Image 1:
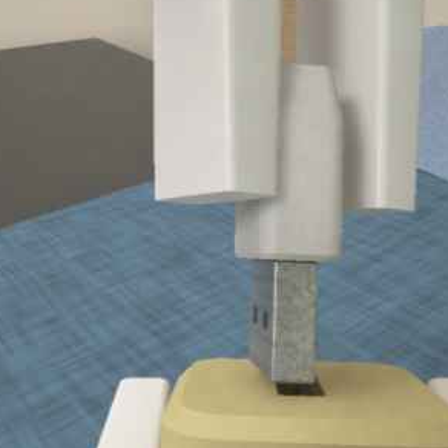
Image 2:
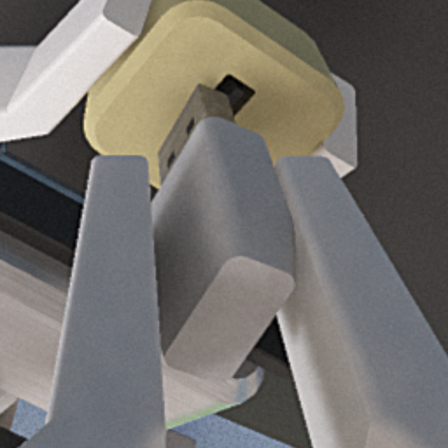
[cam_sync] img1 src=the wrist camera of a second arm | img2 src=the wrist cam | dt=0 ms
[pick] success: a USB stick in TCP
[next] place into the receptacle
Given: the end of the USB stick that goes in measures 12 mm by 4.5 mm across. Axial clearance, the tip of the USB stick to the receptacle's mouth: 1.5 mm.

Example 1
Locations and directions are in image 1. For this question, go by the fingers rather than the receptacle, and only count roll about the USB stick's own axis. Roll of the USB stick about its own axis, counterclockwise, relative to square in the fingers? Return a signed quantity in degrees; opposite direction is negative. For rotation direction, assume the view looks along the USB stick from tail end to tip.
-24.6
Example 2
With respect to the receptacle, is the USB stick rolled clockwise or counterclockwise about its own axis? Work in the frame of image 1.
Counterclockwise
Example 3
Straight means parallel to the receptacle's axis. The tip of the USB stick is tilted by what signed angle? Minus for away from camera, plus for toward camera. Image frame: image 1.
+2.0°
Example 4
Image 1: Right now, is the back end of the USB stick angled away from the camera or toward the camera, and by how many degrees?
Away from the camera, 2.0 degrees
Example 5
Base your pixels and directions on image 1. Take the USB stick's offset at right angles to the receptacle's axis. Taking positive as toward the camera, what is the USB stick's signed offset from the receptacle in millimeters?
+2 mm
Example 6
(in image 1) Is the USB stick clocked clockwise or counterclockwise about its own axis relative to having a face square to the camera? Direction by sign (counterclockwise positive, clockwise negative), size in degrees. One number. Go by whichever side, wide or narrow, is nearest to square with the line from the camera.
13.8
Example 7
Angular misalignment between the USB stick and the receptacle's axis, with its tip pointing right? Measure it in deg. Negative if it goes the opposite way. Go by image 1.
-1.0
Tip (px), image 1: (279, 371)
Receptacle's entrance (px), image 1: (296, 381)
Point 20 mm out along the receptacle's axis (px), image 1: (298, 201)
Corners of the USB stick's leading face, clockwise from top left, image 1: (248, 360), (285, 361), (315, 384), (270, 383)
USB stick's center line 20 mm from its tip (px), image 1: (284, 187)
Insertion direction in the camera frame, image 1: [-0.02, 1.00, -0.07]
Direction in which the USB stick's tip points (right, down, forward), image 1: [-0.04, 0.99, -0.11]
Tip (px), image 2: (191, 124)
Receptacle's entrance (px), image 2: (213, 114)
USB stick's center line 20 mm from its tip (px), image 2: (211, 228)
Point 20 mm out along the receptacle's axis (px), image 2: (231, 217)
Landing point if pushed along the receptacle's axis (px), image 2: (191, 118)
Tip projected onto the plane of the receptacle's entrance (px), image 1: (278, 385)
